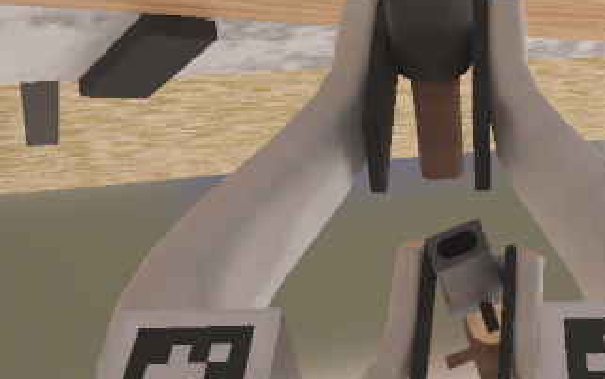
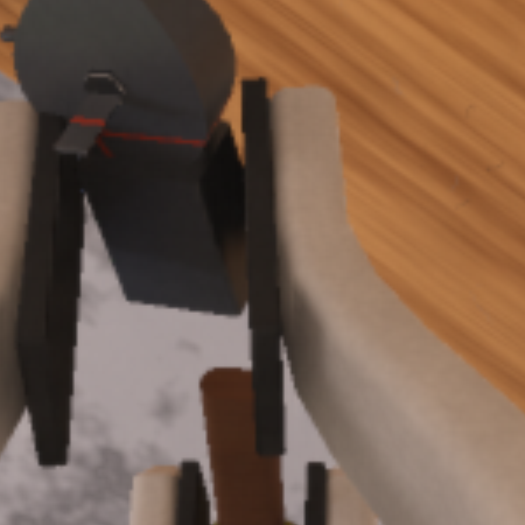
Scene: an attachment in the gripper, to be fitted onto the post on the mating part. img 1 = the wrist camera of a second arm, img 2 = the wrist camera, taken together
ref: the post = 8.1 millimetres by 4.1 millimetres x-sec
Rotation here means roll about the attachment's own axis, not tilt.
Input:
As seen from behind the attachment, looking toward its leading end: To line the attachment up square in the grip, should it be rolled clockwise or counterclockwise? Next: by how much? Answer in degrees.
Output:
counterclockwise, 23°
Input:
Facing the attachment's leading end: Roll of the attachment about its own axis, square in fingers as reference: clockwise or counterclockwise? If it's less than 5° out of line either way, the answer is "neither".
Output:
counterclockwise
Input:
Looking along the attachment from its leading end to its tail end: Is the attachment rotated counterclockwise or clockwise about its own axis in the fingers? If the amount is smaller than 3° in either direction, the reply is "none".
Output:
counterclockwise
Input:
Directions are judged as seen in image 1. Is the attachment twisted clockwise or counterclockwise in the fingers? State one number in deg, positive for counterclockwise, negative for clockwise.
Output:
23
